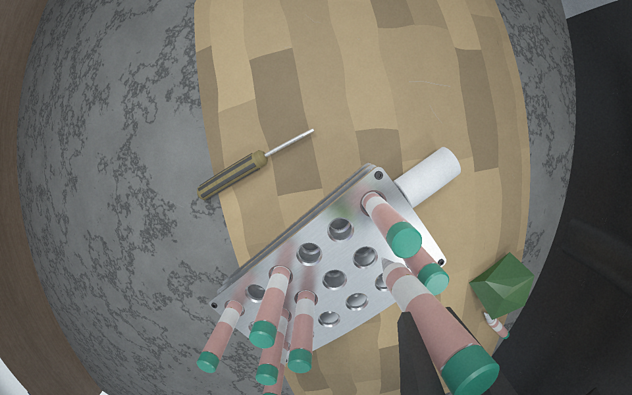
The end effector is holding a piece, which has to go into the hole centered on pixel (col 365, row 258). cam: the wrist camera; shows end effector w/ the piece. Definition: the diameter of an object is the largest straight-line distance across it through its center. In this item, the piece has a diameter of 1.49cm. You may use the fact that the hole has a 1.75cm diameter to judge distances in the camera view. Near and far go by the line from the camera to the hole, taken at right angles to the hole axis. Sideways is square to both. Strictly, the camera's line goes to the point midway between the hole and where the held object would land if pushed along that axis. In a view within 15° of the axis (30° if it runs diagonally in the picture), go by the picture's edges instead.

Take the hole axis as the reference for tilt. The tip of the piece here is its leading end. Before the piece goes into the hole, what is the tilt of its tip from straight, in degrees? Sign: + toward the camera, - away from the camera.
-6.7°

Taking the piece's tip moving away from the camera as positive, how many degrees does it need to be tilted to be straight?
-6.7°

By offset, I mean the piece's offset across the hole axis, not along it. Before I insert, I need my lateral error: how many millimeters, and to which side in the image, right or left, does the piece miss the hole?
11.1 mm, right

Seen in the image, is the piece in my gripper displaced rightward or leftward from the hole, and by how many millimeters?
Rightward, 11.1 mm

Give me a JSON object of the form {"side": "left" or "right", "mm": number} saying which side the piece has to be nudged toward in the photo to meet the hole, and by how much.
{"side": "left", "mm": 11.1}

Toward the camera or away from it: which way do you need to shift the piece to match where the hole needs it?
Away

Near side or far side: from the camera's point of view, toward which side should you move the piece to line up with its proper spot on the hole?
Far side

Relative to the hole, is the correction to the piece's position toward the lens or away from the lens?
Away from the lens

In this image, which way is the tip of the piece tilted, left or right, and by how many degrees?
Left, 4.2 degrees

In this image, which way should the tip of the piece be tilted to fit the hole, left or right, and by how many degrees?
Right, 4.2 degrees

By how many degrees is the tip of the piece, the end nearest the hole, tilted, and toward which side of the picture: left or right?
4.2° to the left
